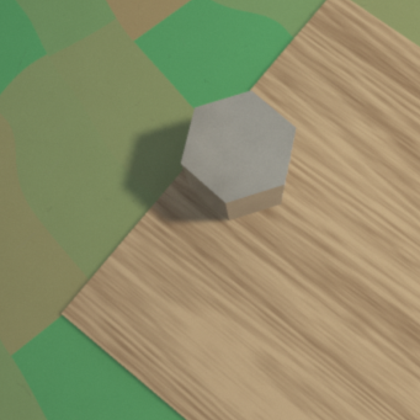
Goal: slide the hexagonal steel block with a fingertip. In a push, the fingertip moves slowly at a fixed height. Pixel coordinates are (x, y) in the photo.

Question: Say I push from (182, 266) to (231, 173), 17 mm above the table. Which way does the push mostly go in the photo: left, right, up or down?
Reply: up

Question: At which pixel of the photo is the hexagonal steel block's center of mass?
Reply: (239, 158)

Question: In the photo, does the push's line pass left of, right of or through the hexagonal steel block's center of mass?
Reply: Through it

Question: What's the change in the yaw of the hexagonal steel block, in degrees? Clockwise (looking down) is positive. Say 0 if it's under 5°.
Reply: 0
